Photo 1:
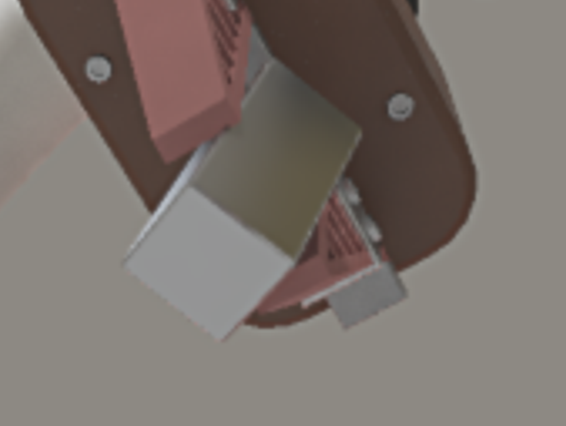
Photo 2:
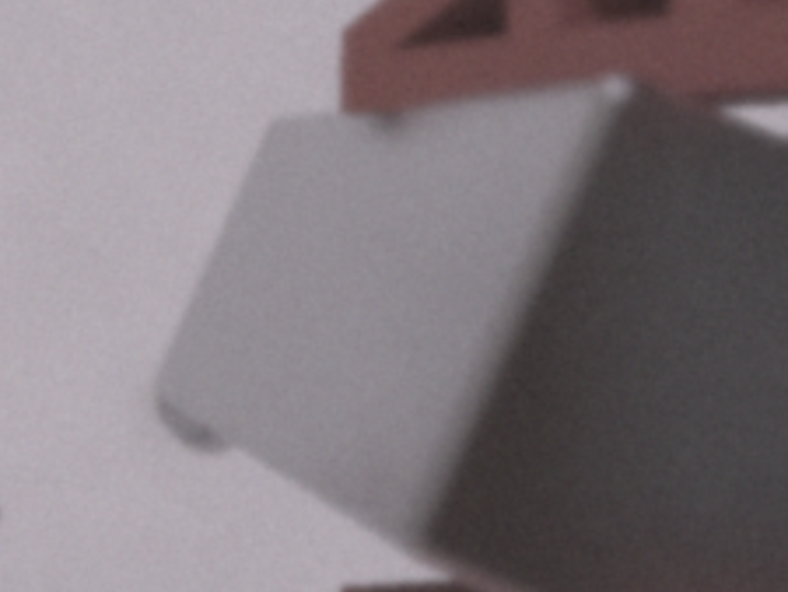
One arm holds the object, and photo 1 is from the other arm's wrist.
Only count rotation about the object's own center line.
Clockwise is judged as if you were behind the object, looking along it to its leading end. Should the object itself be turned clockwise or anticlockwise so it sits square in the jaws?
anticlockwise
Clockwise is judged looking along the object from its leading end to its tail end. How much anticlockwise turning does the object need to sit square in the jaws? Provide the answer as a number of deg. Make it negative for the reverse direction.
-23
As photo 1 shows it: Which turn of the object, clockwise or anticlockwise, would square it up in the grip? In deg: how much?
clockwise, 23 deg
